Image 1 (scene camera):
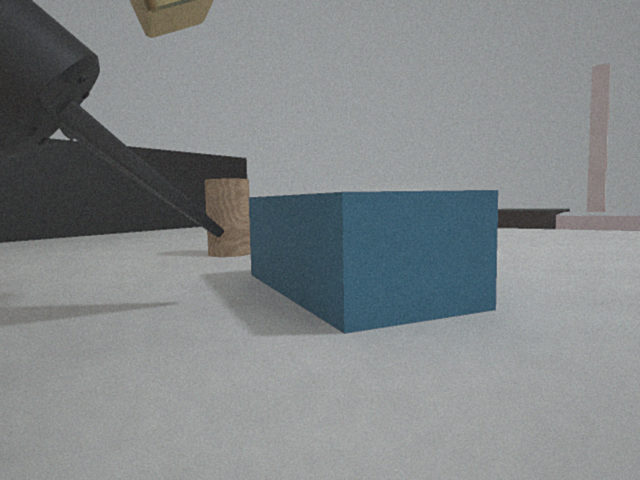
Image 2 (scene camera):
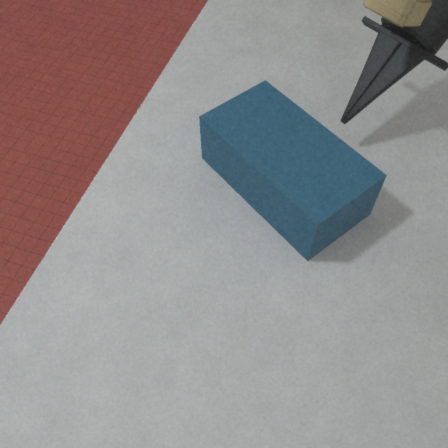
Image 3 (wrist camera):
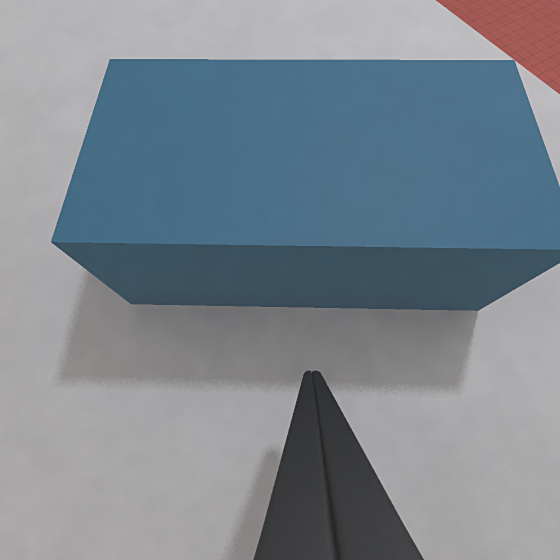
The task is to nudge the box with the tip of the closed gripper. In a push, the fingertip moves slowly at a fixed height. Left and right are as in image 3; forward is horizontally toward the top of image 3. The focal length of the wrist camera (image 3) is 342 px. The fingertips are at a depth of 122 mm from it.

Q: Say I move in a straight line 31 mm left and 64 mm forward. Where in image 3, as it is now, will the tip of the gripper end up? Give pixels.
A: (235, 222)

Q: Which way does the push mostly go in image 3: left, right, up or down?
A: up

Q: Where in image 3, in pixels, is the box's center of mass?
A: (305, 192)

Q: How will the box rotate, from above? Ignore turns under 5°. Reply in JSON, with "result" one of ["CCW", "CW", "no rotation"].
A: {"result": "CW"}
